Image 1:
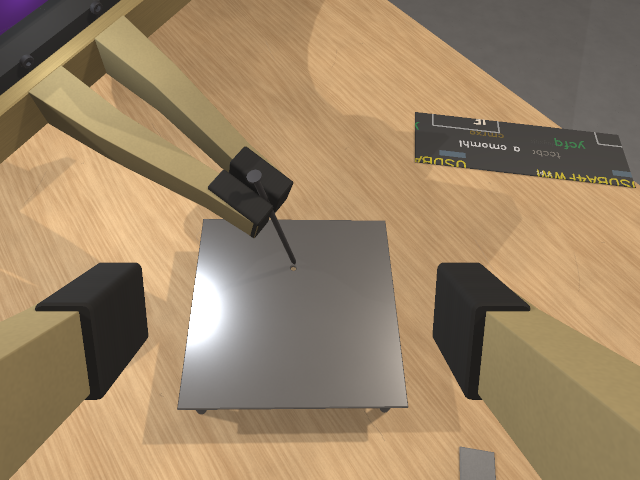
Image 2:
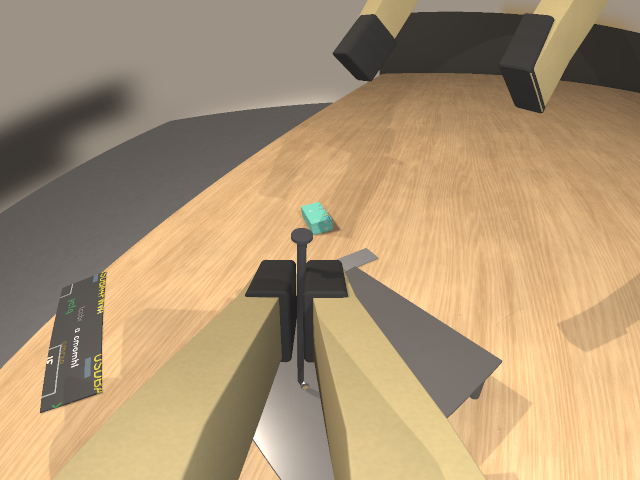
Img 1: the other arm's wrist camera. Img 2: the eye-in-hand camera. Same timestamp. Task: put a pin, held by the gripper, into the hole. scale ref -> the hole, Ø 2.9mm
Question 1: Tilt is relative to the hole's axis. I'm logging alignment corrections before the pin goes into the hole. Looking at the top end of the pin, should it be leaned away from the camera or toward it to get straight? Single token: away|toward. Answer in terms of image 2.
away

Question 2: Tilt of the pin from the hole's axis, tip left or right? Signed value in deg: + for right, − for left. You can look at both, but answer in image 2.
-8

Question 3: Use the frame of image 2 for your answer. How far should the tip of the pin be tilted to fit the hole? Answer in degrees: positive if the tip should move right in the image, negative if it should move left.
+8°

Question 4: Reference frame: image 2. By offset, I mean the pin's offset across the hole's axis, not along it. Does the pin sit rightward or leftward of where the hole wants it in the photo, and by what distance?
Leftward, 1.5 mm

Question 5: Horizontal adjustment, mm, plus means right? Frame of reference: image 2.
1.5 mm
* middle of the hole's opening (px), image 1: [293, 267]
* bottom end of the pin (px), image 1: [295, 264]
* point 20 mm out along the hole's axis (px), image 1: [293, 247]
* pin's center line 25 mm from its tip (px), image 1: [284, 241]
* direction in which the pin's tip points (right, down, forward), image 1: [0.16, 0.47, 0.87]
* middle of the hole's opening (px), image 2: [304, 385]
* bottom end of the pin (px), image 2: [300, 384]
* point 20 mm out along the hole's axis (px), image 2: [296, 355]
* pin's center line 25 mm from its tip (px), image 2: [300, 351]
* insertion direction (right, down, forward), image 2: [0.13, 0.85, 0.52]
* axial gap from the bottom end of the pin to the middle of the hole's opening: 1.2 mm
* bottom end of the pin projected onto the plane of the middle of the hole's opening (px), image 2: [301, 386]
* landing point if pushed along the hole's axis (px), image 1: [295, 265]
